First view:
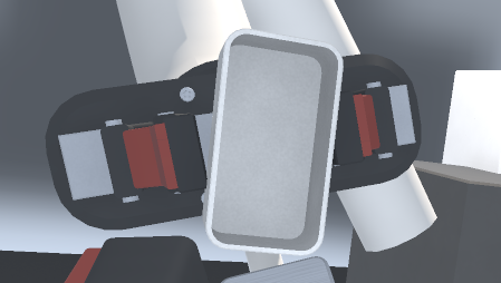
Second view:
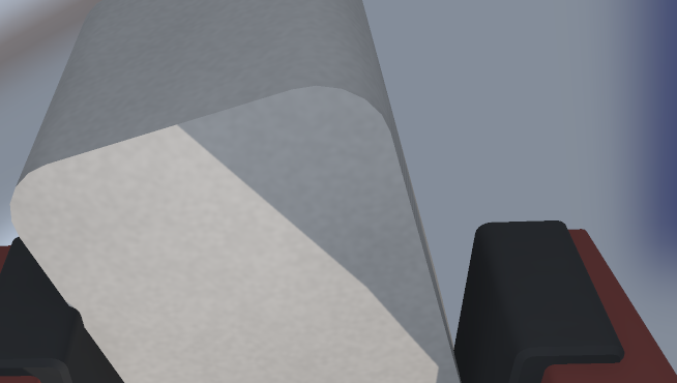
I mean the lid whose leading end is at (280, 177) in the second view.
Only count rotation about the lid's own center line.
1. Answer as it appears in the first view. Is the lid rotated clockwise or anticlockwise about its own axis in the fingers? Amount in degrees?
clockwise, 16.7°
